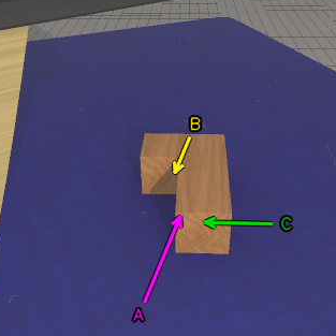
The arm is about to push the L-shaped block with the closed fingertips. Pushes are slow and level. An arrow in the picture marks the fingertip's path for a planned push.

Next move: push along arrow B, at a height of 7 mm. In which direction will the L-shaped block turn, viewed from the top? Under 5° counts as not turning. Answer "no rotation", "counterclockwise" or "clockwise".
counterclockwise

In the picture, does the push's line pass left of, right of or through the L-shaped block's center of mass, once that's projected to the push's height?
Left of it

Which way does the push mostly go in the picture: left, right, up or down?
down

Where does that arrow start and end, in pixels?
From [189, 137] to [175, 172]
